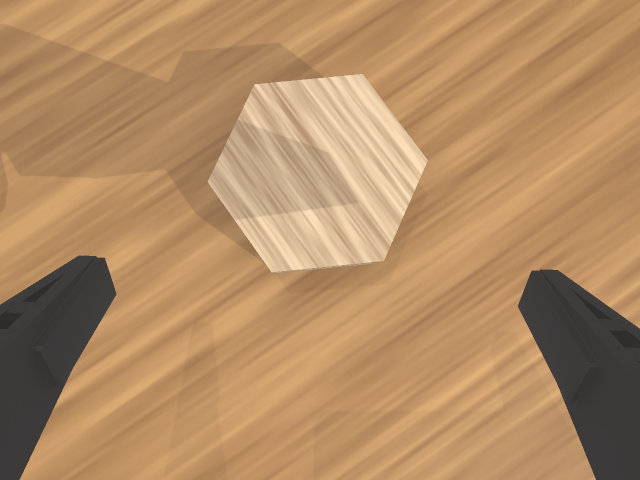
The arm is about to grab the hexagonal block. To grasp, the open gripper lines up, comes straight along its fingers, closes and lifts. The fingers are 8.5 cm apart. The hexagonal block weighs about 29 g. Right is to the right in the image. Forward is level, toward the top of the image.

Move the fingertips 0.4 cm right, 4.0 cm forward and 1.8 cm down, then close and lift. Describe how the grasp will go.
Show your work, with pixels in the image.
Open fingertips: (166, 116) and (499, 126)
Their height above the table: 3.2 cm
Way in: clear.
Between the pads: nothing. They close 1.2 cm short of it.
Answer: The fingers miss it, and close on air.
